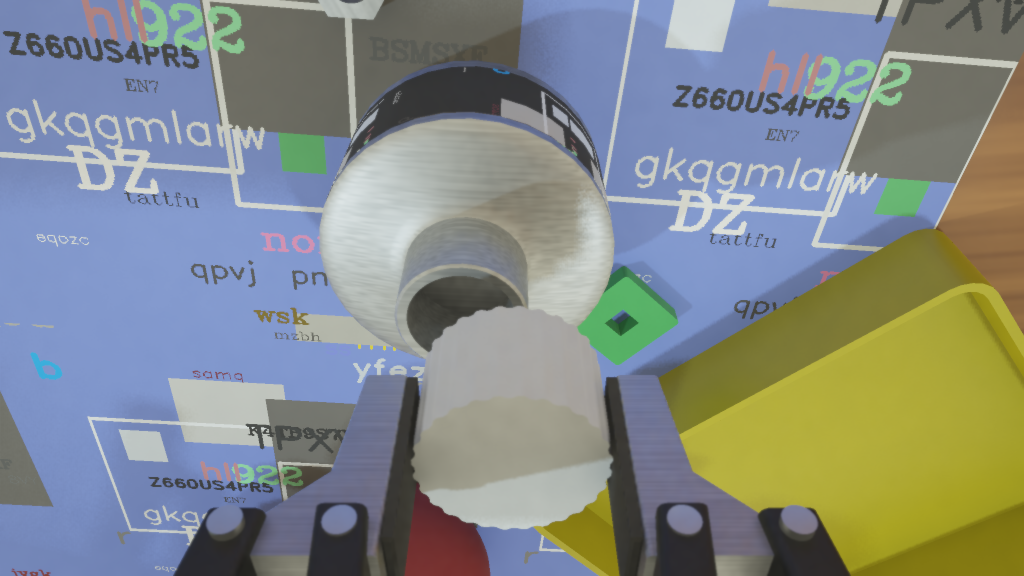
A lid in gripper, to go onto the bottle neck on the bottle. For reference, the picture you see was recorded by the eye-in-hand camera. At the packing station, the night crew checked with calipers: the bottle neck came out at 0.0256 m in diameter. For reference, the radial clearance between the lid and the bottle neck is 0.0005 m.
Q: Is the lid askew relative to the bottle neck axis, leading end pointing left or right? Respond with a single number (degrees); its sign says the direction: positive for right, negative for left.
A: 0.0

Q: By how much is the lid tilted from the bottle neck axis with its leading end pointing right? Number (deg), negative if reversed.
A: 0.0

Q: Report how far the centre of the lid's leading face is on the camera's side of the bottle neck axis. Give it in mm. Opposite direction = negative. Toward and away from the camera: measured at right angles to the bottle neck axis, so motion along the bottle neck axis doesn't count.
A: -3.6
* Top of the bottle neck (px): (461, 320)
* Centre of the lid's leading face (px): (512, 375)
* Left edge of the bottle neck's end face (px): (397, 318)
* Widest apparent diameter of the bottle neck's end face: 129 px
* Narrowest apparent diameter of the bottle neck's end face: 100 px
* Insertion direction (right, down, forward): [0.00, -0.59, 0.81]
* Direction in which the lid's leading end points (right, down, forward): [0.00, -0.59, 0.81]
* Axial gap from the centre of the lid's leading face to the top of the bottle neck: 10.7 mm
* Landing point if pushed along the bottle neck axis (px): (512, 337)
